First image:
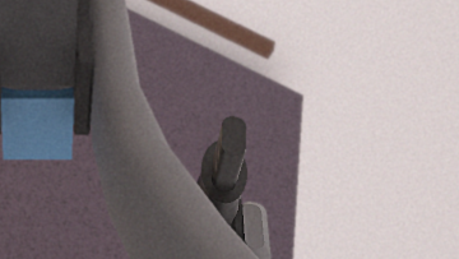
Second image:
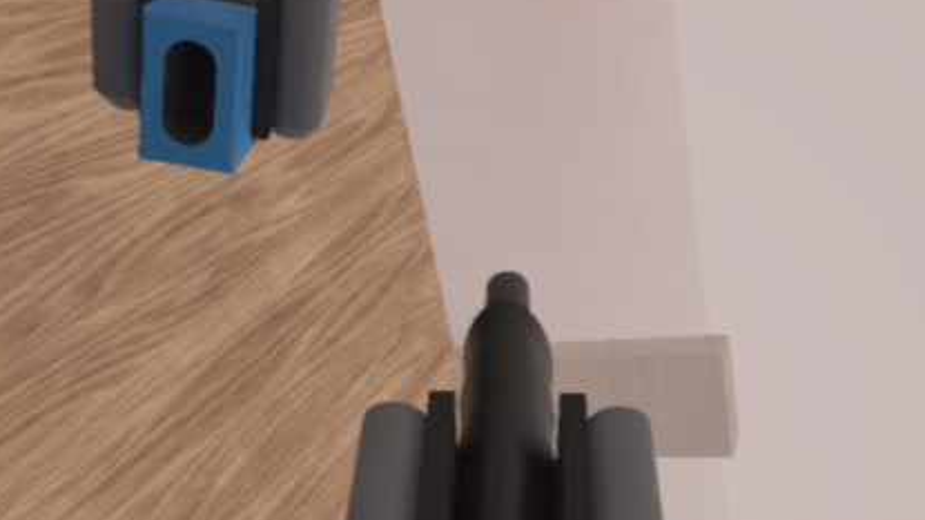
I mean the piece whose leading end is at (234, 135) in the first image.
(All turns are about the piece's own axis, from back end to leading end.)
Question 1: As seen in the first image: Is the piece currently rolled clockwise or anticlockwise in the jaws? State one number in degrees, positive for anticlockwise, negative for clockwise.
-4

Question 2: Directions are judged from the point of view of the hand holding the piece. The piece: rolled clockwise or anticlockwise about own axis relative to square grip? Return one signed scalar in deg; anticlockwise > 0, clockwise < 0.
4

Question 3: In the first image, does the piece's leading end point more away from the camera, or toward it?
toward
